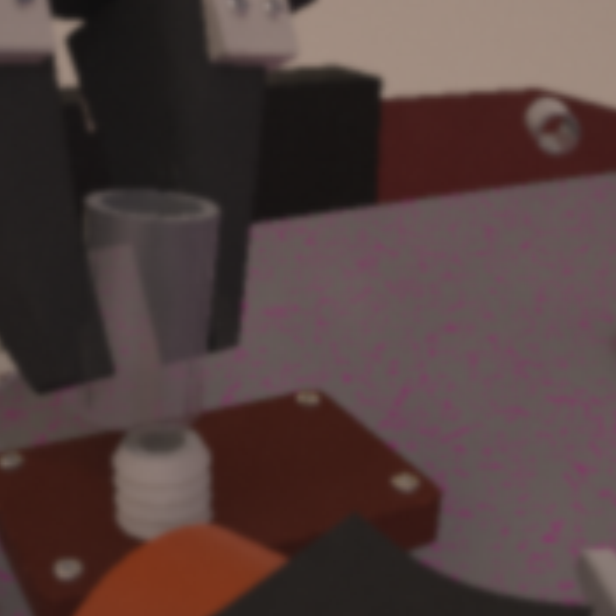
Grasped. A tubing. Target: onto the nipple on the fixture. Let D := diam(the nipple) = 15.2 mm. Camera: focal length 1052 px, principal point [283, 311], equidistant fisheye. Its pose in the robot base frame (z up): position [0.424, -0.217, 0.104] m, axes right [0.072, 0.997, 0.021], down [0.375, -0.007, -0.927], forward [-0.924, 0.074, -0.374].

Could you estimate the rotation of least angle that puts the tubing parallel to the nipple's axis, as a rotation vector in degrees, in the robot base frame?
[5, 4, 0]

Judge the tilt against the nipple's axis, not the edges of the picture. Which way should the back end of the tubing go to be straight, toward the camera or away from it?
Toward the camera, by 4°.

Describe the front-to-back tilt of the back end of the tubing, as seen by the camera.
Leaning away from the camera
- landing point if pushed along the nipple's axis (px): [138, 430]

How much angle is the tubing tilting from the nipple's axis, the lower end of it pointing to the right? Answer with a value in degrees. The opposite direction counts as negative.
-6

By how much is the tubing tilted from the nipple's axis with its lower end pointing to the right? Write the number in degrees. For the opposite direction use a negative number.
-6

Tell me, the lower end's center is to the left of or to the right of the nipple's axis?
left

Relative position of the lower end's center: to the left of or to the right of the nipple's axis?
left

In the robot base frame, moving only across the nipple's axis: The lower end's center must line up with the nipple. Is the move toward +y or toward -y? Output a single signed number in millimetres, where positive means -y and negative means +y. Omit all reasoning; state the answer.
-4

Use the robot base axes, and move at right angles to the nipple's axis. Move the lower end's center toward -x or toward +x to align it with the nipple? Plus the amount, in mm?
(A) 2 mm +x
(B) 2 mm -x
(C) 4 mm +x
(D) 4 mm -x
C
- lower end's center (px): [137, 408]
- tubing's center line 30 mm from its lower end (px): [151, 220]

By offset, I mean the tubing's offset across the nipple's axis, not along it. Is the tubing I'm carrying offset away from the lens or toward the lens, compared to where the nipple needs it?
It's offset away from the lens.

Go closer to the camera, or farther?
Closer.
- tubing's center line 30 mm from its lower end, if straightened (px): [130, 223]
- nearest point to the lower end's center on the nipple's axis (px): [160, 418]
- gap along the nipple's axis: 4 mm

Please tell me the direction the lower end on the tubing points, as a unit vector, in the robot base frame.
[0.08, -0.09, -0.99]
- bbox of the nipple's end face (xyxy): [123, 423, 199, 460]
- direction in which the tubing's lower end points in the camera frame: [-0.11, 0.95, 0.29]
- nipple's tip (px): [161, 441]
